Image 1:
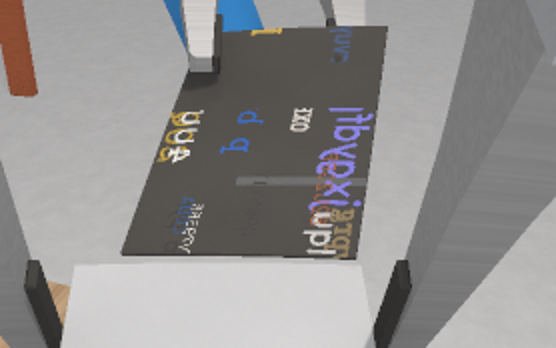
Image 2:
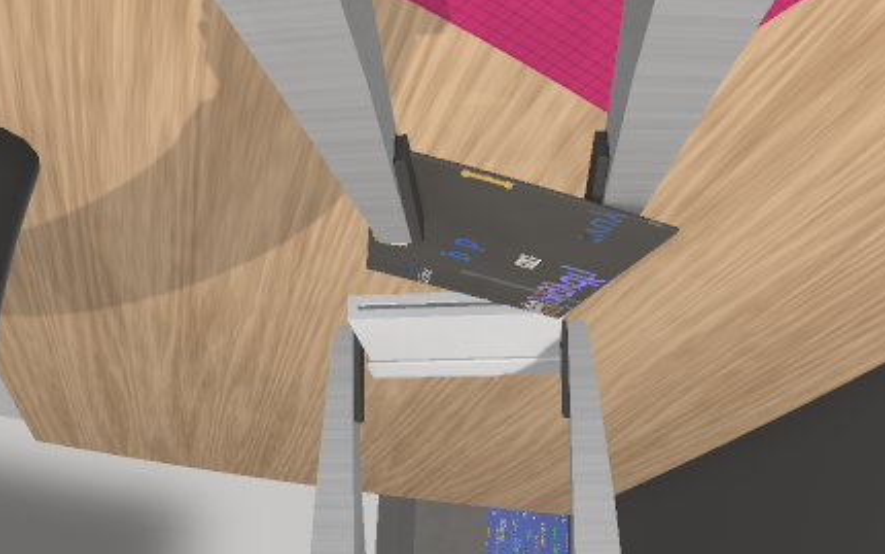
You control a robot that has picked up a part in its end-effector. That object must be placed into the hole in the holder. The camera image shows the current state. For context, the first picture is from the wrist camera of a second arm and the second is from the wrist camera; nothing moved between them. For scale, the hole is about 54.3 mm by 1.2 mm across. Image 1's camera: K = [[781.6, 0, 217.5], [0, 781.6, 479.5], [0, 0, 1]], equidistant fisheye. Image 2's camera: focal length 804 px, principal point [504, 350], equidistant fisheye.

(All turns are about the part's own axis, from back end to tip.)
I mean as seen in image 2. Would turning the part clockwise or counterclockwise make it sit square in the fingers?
Counterclockwise
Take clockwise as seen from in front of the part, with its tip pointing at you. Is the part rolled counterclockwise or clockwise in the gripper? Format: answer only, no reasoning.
Counterclockwise
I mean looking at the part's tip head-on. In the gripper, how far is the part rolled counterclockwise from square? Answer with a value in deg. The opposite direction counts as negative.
14
